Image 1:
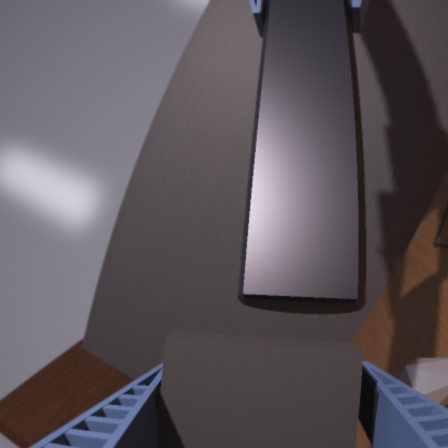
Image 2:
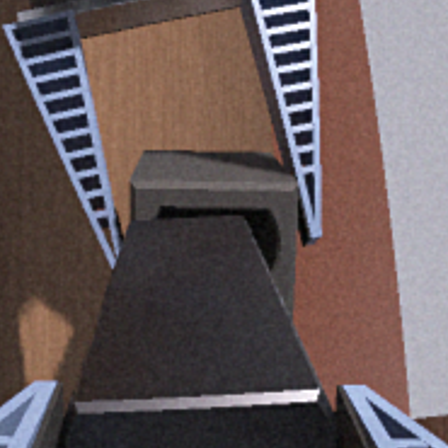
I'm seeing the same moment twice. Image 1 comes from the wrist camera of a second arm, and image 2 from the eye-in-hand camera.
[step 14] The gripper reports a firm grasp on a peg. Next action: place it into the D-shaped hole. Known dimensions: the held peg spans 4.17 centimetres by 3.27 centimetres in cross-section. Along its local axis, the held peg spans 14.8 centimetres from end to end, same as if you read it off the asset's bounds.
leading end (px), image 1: (301, 306)
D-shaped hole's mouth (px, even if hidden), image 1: (272, 341)
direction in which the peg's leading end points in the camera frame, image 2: [-0.02, -0.19, 0.98]

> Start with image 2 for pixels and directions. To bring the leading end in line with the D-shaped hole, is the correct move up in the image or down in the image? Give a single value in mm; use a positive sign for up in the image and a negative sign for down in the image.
0.0
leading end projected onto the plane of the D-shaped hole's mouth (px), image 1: (298, 343)
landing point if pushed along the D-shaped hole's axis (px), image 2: (188, 246)

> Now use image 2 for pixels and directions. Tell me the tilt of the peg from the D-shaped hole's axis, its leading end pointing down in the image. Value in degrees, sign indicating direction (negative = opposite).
1
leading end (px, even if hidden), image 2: (188, 254)

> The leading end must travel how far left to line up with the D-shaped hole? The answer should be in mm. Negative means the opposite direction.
-8.4
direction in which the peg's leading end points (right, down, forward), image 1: [-0.07, 0.98, -0.19]
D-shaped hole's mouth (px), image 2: (213, 246)

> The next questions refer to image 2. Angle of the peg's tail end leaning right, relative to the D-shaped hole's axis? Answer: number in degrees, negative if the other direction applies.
1
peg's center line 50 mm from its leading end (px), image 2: (190, 296)

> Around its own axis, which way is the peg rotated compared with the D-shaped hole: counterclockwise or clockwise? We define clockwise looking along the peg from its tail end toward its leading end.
counterclockwise
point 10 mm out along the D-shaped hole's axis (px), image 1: (275, 311)
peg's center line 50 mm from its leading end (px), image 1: (306, 169)
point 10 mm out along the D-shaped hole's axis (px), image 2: (214, 253)
